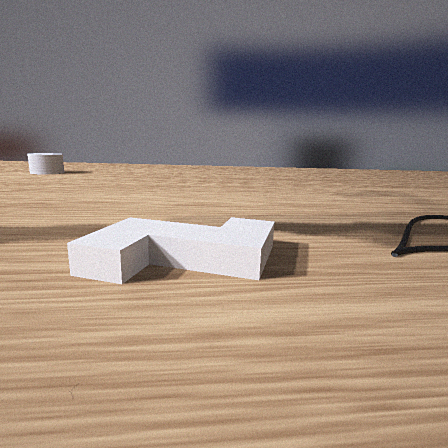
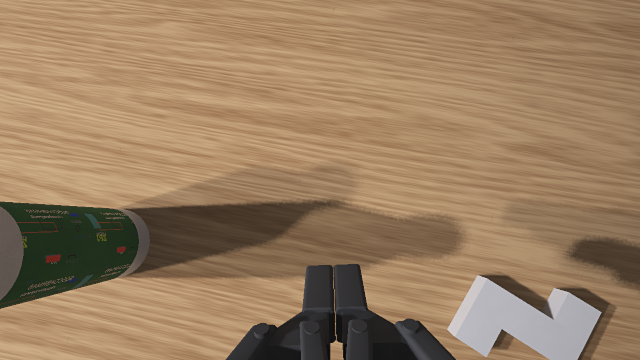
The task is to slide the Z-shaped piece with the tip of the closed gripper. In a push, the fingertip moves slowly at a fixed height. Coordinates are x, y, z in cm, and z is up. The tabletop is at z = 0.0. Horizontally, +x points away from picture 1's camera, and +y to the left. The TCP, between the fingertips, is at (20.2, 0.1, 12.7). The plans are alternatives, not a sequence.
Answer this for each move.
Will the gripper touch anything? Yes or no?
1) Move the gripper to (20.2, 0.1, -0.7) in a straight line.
Yes
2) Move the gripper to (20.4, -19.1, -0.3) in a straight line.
Yes
